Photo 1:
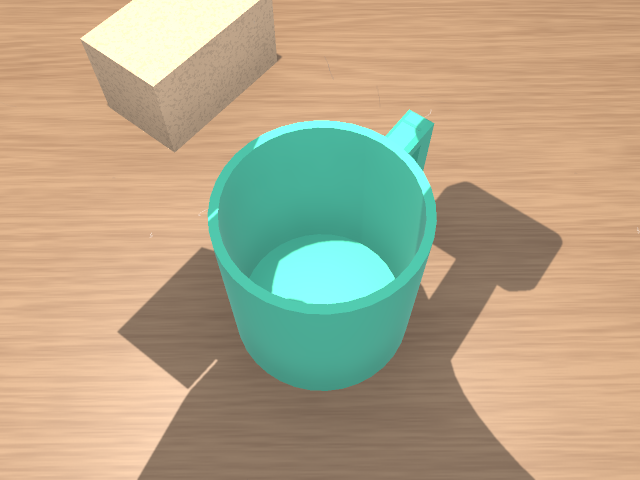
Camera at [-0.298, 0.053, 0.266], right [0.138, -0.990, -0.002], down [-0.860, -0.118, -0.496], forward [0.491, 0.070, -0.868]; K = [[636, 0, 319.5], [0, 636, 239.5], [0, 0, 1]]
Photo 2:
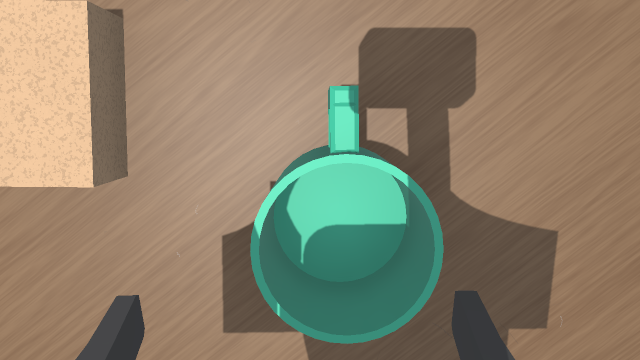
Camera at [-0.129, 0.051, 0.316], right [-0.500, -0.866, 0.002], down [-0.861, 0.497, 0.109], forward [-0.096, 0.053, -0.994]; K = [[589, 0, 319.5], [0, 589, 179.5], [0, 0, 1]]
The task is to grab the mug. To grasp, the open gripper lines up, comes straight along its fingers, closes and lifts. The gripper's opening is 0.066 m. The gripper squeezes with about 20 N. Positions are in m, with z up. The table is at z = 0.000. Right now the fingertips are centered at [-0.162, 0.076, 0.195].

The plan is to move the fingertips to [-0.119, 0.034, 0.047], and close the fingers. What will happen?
It's held firmly, and lifts cleanly.

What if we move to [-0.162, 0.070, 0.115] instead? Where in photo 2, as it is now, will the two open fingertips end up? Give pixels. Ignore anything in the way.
[224, 227] and [414, 225]
